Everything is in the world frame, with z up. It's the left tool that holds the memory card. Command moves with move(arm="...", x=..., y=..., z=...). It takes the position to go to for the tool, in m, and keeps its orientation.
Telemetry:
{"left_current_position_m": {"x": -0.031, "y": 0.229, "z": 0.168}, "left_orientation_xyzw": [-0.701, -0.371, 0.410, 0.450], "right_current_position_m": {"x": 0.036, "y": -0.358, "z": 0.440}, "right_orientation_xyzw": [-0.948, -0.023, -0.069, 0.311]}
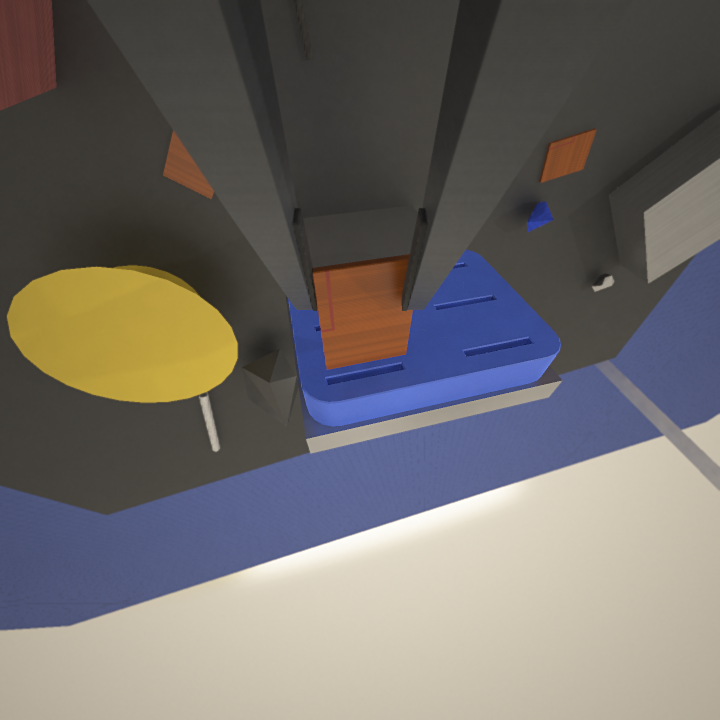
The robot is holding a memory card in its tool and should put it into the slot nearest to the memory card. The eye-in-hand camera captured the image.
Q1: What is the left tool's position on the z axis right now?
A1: 0.168
